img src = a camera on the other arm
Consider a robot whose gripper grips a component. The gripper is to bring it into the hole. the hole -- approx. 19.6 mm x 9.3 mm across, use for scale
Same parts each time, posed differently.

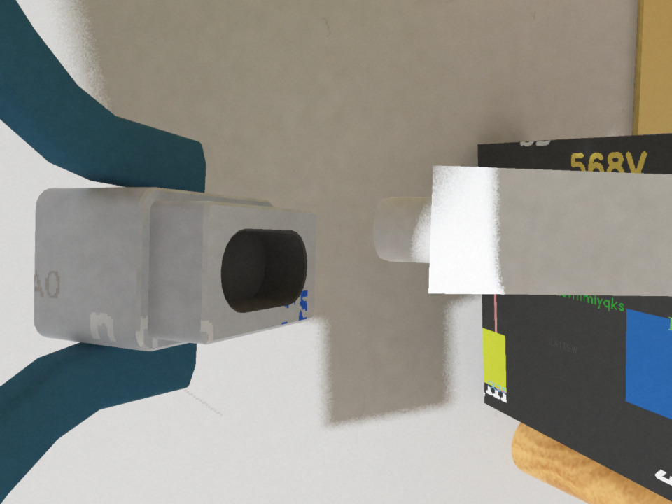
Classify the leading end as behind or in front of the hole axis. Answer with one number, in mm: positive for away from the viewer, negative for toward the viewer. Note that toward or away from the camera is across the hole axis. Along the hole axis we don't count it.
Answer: 1.2
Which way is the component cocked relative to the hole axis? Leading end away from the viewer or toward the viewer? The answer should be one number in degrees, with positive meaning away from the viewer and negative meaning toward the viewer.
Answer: 0
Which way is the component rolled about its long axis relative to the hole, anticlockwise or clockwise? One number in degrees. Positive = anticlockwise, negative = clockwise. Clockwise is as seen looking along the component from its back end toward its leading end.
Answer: 0
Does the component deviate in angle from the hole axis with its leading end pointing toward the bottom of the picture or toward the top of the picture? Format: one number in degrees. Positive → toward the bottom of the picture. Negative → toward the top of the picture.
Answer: 0
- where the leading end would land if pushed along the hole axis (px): (275, 226)

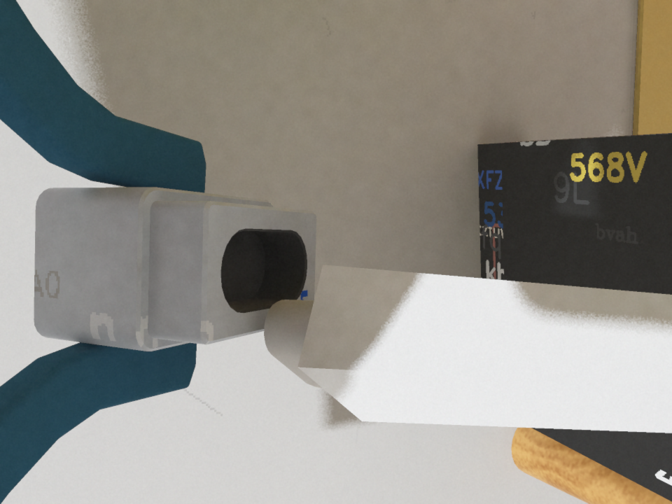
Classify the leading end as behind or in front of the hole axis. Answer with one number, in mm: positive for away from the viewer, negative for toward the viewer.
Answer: 3.7
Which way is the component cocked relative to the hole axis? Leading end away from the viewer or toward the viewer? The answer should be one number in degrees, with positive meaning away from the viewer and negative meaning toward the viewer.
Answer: 1
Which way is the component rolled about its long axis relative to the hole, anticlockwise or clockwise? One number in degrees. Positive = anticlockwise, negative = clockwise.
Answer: -31
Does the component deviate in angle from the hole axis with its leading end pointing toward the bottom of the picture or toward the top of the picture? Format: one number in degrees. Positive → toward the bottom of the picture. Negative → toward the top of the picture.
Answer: 3
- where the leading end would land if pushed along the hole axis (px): (277, 342)

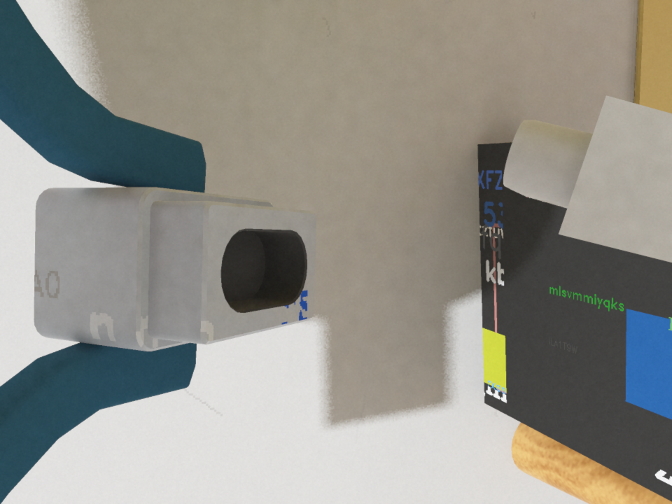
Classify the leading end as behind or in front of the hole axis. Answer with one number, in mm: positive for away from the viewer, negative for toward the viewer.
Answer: 0.8
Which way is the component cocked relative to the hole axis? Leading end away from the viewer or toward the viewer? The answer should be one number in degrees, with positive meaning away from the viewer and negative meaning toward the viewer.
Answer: -1
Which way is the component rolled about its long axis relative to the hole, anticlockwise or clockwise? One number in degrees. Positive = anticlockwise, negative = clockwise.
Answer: 0
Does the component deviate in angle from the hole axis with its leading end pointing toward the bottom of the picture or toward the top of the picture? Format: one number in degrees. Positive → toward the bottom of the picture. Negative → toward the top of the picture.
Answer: -16
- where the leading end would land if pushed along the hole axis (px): (273, 165)

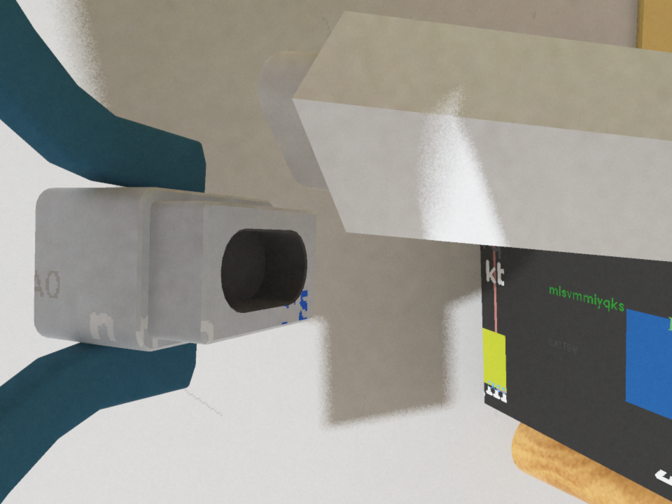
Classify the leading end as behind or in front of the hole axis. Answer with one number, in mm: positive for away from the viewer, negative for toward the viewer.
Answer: -6.3
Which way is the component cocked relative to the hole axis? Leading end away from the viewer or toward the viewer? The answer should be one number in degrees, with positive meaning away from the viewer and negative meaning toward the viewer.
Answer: 1
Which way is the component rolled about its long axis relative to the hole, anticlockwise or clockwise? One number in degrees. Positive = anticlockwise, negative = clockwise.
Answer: -36
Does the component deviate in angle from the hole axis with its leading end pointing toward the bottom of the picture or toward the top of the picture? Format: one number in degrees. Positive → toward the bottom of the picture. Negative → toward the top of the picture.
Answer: -8
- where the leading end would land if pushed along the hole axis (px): (239, 126)
